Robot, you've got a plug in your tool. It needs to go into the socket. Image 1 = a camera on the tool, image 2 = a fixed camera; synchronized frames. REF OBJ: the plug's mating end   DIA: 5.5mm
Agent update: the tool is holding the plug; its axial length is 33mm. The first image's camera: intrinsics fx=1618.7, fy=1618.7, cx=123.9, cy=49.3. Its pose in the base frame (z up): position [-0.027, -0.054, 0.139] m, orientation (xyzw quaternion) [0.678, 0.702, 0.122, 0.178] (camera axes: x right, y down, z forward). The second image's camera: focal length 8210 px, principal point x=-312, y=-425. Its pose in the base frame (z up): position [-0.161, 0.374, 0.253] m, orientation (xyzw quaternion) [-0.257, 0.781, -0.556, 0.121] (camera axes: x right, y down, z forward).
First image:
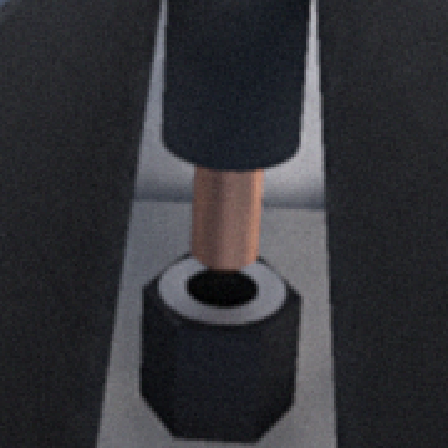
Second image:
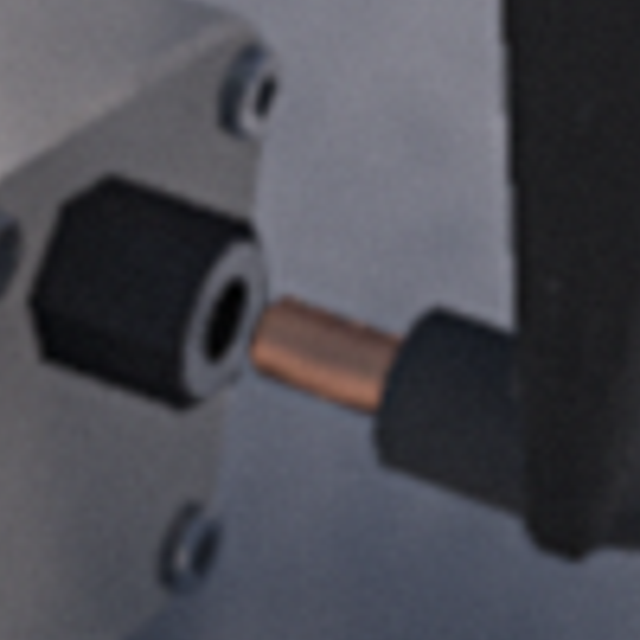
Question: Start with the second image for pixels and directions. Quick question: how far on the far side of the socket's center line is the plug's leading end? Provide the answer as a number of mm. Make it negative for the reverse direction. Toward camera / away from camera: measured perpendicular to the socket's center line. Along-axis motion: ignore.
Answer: 0

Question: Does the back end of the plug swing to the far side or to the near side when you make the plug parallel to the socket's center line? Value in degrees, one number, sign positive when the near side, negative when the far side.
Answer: 0
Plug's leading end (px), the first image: x=223, y=259
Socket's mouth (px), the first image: x=222, y=288
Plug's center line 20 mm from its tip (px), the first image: x=236, y=33
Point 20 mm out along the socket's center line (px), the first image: x=233, y=66
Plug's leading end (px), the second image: x=263, y=332
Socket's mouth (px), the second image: x=224, y=319
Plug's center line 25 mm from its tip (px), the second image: x=612, y=459
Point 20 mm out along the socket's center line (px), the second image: x=503, y=419
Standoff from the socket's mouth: 3 mm
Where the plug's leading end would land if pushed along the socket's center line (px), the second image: x=225, y=318
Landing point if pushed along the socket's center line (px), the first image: x=222, y=288
